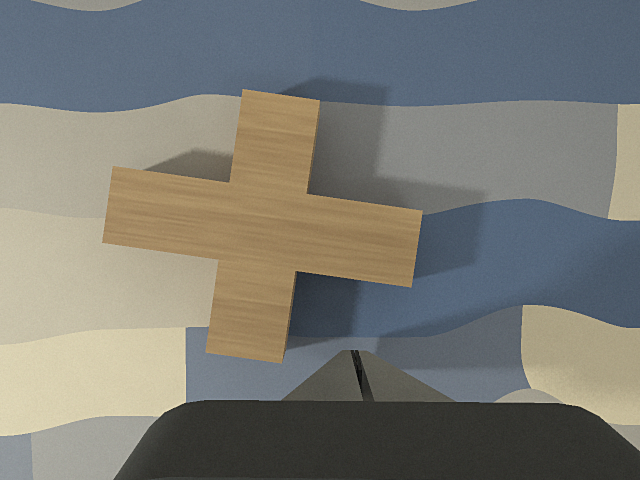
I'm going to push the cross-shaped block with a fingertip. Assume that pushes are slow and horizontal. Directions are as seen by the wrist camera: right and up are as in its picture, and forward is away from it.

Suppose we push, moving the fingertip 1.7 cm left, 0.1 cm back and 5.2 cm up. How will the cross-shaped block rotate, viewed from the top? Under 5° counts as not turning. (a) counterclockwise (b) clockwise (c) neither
a
